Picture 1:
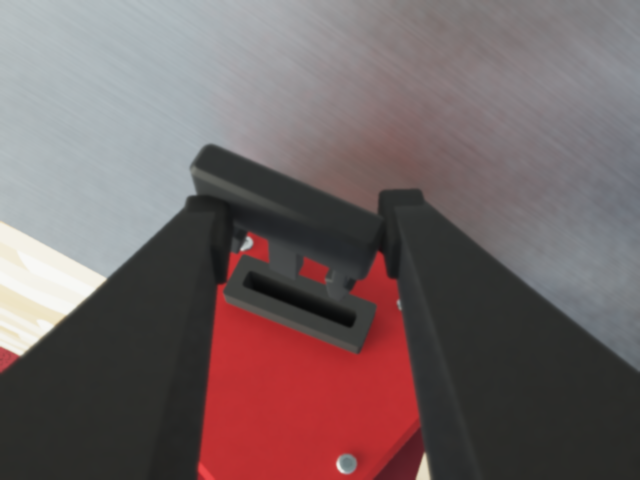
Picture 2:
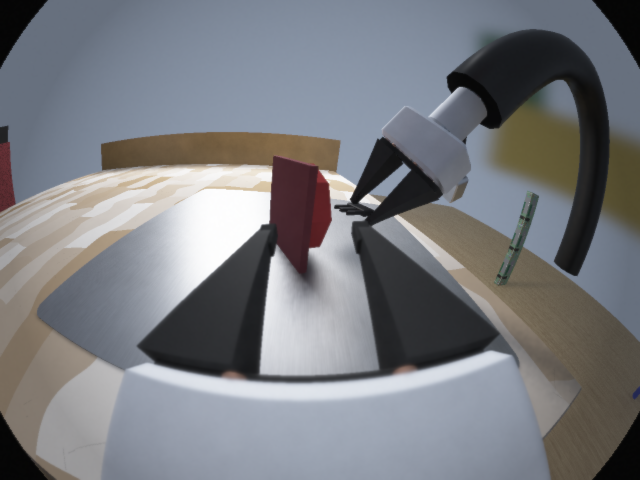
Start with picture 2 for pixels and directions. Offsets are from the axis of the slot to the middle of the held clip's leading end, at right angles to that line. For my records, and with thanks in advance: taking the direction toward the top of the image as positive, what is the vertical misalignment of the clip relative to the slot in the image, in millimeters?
+5.2 mm
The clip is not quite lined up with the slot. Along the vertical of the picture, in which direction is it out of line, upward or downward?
Upward
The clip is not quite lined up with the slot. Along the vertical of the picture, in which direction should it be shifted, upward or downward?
Downward
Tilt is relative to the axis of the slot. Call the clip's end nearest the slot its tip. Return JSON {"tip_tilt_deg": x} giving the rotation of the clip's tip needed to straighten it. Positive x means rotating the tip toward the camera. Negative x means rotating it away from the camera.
{"tip_tilt_deg": 4}
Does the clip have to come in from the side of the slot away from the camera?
No
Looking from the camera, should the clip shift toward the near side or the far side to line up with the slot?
Far side
